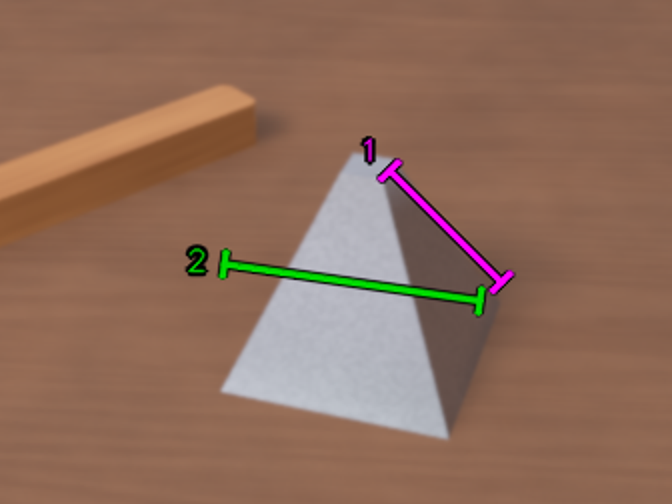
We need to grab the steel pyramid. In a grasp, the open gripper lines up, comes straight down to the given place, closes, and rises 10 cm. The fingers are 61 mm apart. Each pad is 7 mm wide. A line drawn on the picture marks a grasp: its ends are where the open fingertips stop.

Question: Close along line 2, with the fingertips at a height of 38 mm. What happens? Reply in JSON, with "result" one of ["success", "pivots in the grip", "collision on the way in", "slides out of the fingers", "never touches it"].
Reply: {"result": "never touches it"}
